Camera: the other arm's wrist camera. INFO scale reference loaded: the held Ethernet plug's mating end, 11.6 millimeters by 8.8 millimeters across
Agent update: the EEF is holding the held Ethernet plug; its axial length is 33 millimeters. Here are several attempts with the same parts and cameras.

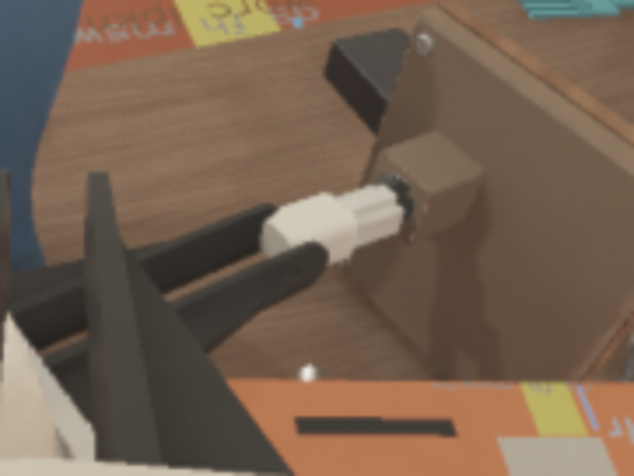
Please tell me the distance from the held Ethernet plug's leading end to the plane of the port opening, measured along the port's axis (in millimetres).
3.2

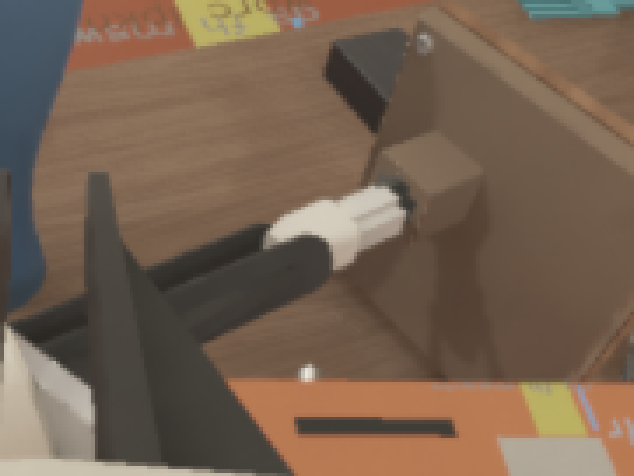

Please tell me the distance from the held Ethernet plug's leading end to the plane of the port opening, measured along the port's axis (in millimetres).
2.6
